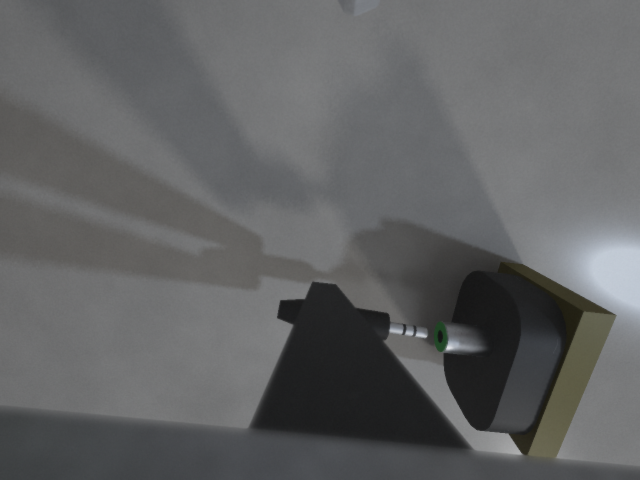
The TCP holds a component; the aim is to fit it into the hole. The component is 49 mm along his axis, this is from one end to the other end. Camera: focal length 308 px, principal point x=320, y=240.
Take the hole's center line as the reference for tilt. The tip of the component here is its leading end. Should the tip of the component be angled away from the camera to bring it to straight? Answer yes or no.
no
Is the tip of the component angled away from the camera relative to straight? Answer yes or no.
yes
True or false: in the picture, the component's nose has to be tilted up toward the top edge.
True
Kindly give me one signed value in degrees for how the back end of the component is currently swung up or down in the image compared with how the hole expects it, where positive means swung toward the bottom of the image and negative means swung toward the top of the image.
-3°
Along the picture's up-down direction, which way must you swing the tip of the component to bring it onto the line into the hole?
Upward
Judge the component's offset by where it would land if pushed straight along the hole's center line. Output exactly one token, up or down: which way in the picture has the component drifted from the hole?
up
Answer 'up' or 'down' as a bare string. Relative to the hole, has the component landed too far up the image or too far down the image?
up
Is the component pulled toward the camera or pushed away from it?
pushed
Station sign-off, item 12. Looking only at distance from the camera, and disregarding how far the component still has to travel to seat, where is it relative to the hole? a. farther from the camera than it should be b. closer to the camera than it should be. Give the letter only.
a
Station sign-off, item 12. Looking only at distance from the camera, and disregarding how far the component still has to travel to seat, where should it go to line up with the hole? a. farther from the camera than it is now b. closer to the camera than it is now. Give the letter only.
b
